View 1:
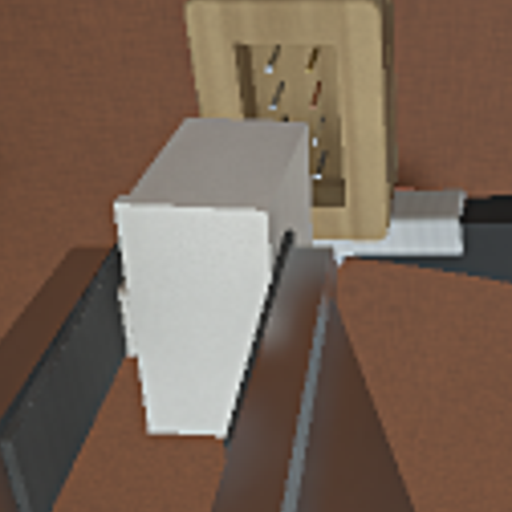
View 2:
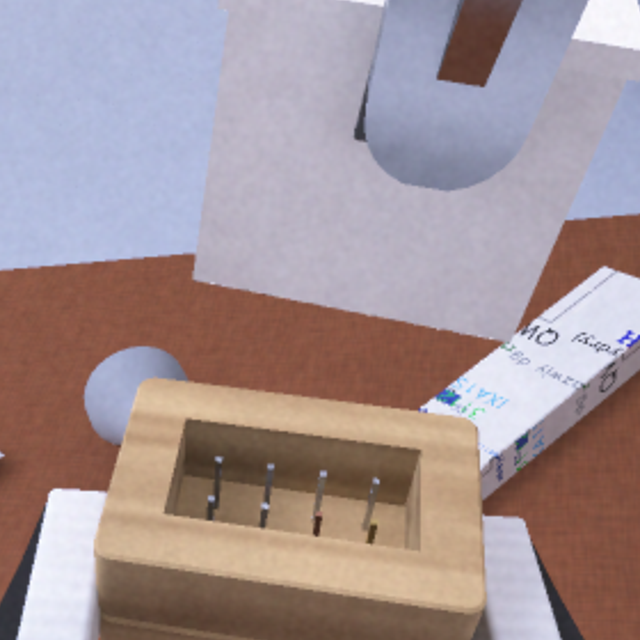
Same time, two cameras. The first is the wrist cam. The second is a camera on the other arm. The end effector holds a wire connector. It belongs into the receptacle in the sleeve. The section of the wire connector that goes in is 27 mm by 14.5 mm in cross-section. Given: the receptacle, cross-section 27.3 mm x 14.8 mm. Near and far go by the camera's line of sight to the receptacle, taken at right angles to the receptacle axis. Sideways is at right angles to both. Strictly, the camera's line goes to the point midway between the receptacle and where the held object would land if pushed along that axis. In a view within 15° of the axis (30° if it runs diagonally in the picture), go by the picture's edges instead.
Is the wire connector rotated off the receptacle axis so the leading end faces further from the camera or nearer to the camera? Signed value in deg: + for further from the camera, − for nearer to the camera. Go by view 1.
+4

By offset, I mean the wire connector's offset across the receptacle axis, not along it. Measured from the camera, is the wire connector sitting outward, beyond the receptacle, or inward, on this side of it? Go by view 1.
Inward

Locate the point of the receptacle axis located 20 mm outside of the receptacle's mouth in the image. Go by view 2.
[317, 343]

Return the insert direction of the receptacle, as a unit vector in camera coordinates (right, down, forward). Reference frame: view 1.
[0.03, -0.57, 0.82]

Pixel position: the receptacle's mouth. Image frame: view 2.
[296, 480]

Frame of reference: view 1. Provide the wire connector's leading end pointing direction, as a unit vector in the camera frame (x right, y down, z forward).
[0.05, -0.50, 0.86]

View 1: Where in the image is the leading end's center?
[255, 219]

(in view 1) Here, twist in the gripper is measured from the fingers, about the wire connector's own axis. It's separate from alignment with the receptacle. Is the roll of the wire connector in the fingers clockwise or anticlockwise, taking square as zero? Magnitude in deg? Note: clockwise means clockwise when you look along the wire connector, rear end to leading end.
Clockwise, 2°

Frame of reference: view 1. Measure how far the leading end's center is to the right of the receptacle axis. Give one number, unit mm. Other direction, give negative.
-0.9

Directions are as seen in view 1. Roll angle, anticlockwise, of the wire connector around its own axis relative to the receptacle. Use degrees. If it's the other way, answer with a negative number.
-1

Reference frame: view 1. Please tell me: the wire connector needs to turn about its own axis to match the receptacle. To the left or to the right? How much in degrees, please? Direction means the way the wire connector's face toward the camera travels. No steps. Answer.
Left, 1°

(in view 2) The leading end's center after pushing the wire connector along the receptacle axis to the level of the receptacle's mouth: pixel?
[316, 483]

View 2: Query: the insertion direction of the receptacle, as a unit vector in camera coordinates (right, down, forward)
[0.00, 0.69, 0.73]

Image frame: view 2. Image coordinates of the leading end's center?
[354, 264]

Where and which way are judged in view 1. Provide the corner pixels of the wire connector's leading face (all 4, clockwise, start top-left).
[187, 115], [308, 121], [316, 312], [208, 306]

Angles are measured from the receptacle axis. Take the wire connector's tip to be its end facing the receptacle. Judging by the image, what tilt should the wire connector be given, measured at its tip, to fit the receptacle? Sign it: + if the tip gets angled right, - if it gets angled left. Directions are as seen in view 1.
-3°

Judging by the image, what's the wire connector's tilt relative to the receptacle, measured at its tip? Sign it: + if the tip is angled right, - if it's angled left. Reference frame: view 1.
3°

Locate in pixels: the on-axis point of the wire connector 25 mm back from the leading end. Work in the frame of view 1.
[204, 328]

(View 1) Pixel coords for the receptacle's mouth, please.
[292, 129]

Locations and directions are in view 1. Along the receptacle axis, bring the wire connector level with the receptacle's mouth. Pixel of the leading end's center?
[291, 116]

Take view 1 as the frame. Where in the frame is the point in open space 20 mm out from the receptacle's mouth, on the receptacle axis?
[270, 196]
